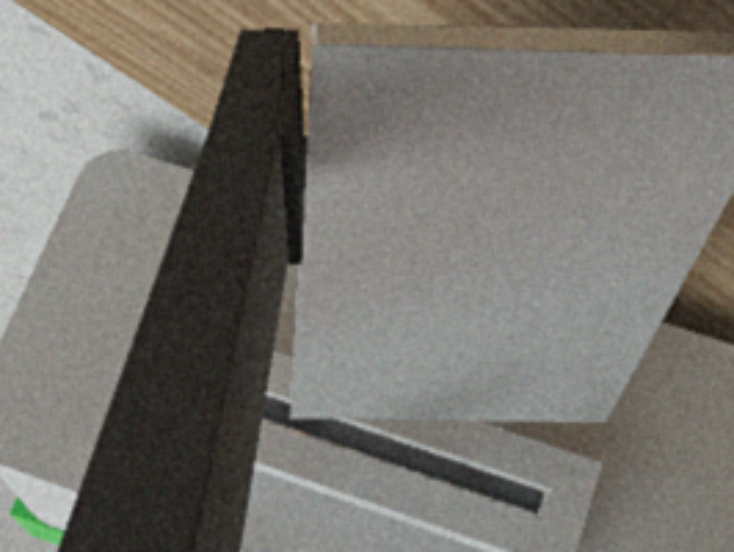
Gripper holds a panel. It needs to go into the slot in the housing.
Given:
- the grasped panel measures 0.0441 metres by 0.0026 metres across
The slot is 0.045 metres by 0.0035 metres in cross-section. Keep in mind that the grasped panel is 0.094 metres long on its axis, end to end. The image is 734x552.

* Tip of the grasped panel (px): [447, 411]
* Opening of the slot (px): [390, 449]
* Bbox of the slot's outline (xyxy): [240, 388, 545, 513]
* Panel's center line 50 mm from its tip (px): [495, 254]
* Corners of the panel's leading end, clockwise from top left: [290, 400], [603, 405], [604, 422], [290, 418]
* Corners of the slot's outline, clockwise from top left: [249, 388], [545, 490], [538, 513], [240, 409]
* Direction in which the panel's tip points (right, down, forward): [-0.04, 0.49, 0.87]
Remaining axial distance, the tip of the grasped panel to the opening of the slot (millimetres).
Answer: Hard to tell when looking along the axis: probably 0 to 23 mm. A look from the side would settle it.
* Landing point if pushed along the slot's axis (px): [446, 424]
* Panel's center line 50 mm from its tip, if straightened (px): [461, 286]
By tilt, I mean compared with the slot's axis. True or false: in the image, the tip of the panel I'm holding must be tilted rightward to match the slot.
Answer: True
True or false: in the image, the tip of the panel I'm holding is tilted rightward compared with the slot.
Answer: False
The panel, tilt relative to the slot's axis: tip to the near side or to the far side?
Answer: Near side
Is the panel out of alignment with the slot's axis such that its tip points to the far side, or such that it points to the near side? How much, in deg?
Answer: Near side, 5°
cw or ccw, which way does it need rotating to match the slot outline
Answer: cw
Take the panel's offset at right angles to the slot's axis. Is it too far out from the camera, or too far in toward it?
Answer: Too far out from the camera, 4 mm.
